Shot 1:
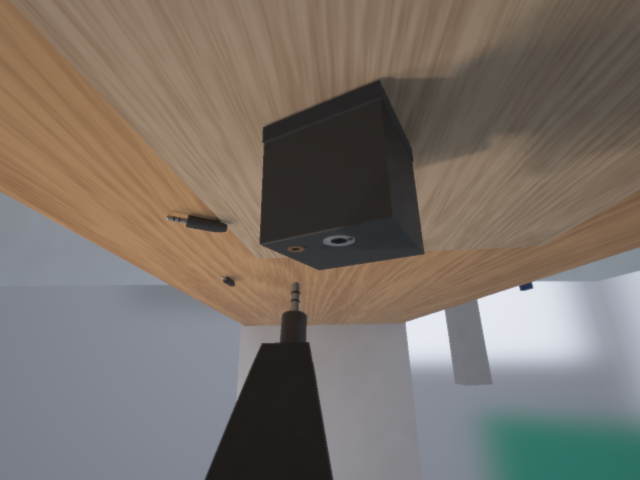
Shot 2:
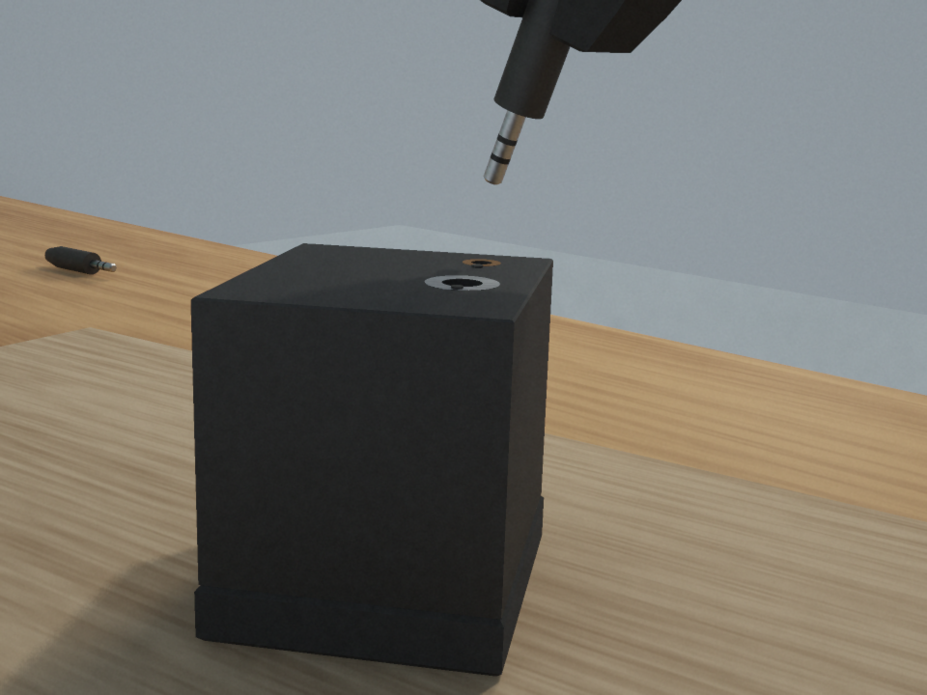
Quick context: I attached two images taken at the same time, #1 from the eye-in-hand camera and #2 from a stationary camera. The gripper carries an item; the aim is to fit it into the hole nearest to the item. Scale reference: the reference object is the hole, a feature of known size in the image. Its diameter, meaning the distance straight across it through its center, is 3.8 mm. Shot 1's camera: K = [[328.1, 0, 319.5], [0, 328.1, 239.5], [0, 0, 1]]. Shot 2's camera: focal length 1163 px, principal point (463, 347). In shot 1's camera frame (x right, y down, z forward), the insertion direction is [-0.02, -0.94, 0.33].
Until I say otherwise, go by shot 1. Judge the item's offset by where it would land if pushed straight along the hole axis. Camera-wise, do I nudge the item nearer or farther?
farther
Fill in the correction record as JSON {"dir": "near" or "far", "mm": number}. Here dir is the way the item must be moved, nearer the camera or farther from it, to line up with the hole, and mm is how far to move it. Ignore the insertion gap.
{"dir": "far", "mm": 1.9}
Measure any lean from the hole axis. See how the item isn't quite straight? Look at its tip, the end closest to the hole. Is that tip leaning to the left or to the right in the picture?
Right
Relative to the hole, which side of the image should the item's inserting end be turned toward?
Left
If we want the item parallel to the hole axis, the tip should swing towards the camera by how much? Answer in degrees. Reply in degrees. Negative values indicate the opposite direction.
20.9
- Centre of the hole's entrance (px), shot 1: (295, 249)
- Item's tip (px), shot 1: (296, 283)
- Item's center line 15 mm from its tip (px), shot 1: (294, 318)
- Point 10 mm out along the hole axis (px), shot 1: (295, 272)
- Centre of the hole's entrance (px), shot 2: (481, 262)
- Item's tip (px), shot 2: (491, 181)
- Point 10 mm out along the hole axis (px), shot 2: (483, 207)
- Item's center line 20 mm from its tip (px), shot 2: (530, 74)
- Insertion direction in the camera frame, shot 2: [-0.03, 0.97, 0.25]
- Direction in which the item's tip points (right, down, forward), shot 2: [-0.32, 0.84, 0.43]
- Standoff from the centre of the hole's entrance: 14.8 mm
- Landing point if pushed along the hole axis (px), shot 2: (488, 264)
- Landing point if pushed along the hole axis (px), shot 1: (296, 247)
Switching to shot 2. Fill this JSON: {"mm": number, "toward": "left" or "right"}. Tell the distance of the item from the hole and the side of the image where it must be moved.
{"mm": 1.3, "toward": "left"}
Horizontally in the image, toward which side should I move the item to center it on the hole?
The left.
